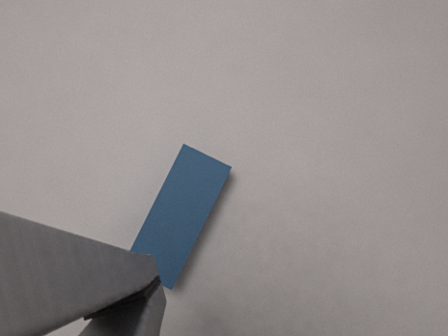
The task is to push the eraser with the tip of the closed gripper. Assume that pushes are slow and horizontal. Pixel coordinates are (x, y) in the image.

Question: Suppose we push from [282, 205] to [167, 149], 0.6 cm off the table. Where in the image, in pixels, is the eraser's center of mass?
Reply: [178, 215]

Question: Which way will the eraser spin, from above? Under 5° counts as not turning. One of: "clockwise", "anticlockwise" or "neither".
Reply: anticlockwise
